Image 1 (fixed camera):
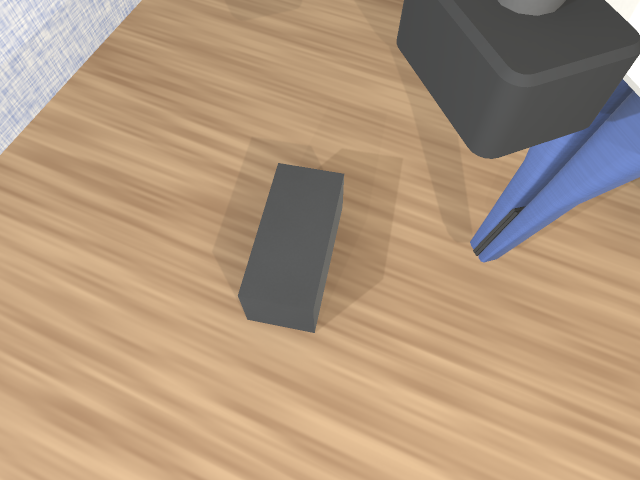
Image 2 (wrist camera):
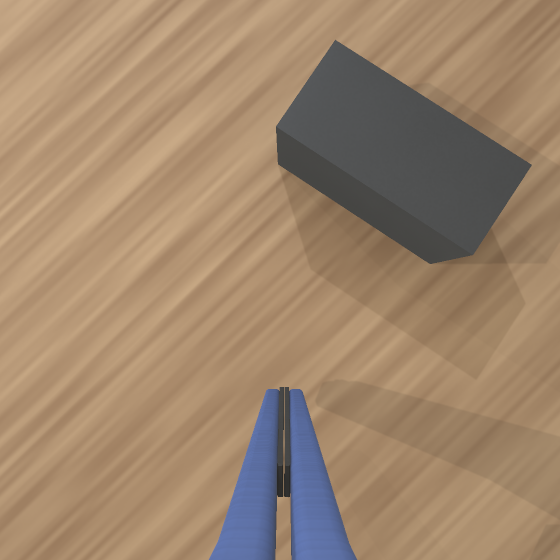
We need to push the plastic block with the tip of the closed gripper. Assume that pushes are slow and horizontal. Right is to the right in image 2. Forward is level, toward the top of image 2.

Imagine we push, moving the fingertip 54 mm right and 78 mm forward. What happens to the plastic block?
It slides, and turns counterclockwise by about 45° (seen from above).

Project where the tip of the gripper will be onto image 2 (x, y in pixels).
(451, 156)

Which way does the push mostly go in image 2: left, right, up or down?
up

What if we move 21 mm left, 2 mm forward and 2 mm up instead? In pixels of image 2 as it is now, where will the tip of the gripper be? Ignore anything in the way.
(216, 394)

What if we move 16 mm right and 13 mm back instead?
(333, 440)
